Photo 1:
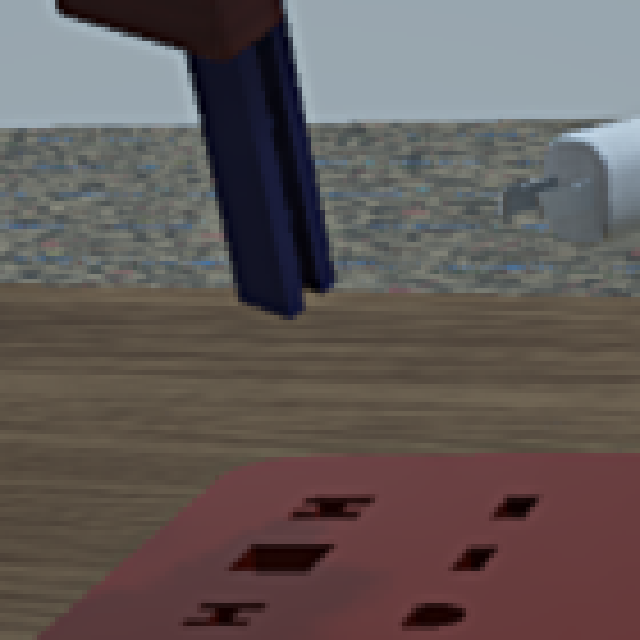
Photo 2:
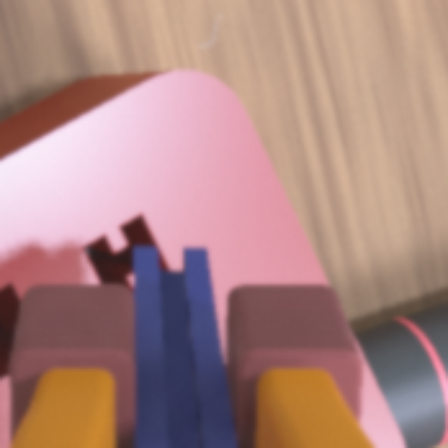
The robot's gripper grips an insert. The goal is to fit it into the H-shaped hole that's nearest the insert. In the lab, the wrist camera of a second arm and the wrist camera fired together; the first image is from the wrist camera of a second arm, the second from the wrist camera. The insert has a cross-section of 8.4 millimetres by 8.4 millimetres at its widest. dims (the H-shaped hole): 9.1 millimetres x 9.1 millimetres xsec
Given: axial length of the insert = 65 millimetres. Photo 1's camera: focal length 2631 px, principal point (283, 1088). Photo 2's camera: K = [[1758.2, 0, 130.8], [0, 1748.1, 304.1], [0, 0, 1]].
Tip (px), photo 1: (287, 292)
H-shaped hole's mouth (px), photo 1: (330, 508)
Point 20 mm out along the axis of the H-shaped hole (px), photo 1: (315, 346)
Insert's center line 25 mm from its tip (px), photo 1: (248, 100)
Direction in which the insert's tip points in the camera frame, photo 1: [0.17, 0.64, 0.75]
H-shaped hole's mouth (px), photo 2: (127, 261)
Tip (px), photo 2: (170, 282)
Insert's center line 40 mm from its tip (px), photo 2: (179, 407)
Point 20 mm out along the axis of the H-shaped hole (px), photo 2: (180, 274)
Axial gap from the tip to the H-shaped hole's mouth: 27.3 mm
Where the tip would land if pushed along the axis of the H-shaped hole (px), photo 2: (99, 262)
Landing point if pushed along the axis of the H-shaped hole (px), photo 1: (309, 516)

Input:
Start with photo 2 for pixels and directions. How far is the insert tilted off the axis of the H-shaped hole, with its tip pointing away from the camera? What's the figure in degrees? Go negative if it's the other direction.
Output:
+15

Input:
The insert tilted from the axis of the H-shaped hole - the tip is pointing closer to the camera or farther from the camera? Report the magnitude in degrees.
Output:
Farther, 15°

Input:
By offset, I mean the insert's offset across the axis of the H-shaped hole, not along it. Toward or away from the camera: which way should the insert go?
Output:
Away from the camera

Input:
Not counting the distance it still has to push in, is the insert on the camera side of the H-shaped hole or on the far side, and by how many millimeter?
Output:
On the camera side, 3.7 mm.

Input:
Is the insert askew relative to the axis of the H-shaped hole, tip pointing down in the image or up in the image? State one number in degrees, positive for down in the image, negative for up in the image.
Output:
-16

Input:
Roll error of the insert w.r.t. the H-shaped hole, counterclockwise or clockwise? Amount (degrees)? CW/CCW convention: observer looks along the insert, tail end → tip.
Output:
Clockwise, 26°

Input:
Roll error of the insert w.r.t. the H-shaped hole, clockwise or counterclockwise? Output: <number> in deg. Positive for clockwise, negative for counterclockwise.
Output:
+26

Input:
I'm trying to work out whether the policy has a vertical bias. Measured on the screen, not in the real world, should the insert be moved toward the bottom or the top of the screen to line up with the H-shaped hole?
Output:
Top

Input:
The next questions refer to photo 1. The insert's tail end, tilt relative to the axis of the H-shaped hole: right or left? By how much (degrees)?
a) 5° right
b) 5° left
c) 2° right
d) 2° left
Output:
b

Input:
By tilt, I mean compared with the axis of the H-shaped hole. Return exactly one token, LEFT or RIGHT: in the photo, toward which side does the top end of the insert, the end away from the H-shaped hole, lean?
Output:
LEFT

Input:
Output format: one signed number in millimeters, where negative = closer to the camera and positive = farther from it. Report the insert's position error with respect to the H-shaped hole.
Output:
-2.7
